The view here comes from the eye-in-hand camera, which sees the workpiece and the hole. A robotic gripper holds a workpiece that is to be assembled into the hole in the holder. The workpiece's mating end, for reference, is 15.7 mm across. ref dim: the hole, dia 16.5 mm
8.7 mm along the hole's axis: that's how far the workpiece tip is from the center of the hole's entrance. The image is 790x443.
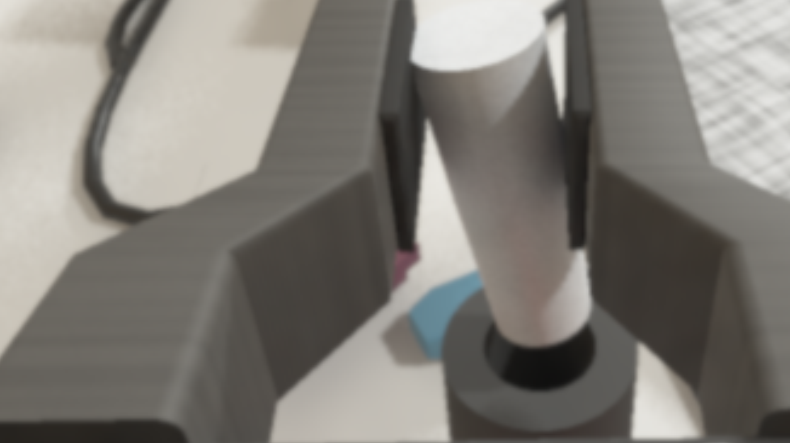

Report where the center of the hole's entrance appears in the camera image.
(540, 344)
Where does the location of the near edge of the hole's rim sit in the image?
(540, 392)
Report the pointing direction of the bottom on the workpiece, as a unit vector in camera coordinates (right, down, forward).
[0.18, 0.85, 0.50]
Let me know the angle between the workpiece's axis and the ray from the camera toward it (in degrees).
47°
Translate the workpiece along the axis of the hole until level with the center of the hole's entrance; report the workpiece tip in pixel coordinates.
(543, 350)
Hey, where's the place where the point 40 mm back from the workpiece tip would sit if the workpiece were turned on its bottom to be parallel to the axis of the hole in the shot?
(541, 78)
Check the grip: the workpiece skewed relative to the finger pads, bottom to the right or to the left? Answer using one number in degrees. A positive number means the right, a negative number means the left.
10
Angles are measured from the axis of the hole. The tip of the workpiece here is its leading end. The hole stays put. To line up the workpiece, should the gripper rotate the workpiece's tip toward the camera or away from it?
Rotate the tip 5° away from the camera.
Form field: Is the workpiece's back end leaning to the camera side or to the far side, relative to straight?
The back end leans 5° to the far side.
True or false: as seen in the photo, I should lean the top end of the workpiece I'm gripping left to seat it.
False
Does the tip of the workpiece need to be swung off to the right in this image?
No.
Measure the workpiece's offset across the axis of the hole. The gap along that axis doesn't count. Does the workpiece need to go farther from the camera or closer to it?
Farther from the camera, by 0.9 mm.
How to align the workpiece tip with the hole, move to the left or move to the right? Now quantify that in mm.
Left, 0.5 mm
